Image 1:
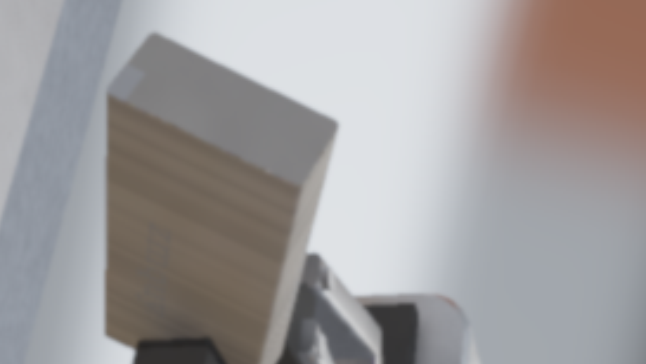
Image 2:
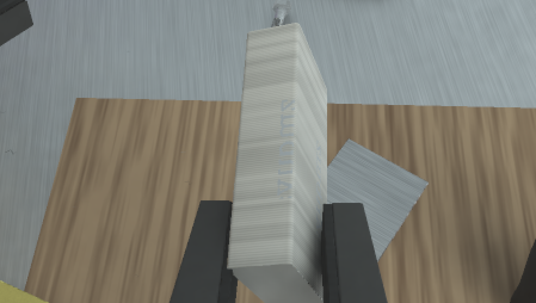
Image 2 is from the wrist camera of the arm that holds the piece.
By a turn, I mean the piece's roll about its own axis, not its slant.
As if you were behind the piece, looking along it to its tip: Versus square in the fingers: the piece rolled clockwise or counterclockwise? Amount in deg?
18° counterclockwise
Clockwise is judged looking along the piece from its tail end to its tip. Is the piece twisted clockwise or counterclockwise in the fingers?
counterclockwise
